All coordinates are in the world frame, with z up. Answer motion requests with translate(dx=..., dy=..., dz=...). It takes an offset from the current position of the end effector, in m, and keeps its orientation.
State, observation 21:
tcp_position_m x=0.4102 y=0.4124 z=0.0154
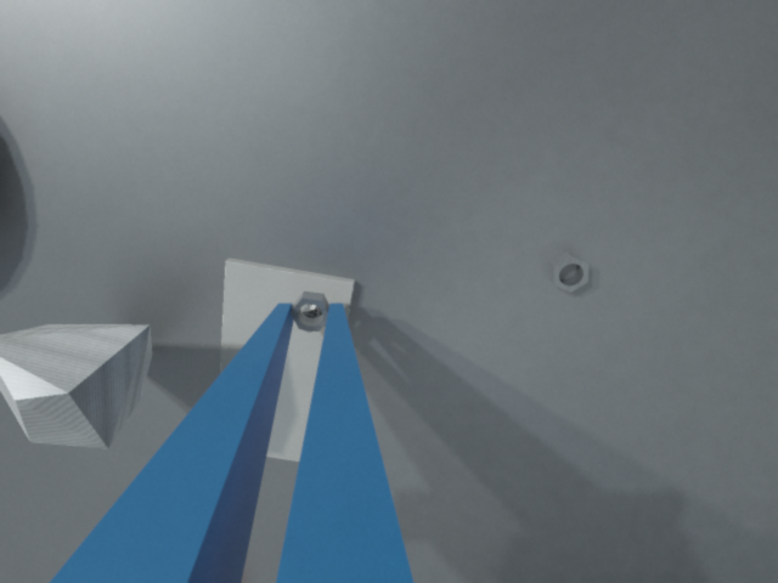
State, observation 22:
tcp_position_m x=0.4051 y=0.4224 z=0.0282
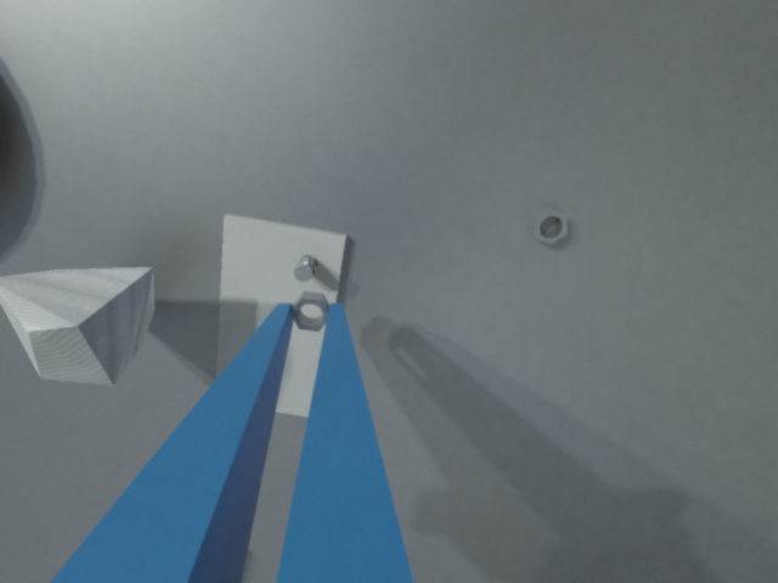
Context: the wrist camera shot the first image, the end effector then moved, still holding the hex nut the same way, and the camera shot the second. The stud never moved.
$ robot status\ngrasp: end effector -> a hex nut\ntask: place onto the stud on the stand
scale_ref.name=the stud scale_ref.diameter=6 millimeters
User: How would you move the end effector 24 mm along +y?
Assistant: translate(dx=0.0000, dy=0.0240, dz=0.0000)
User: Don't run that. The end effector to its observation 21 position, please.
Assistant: translate(dx=0.0051, dy=-0.0100, dz=-0.0128)
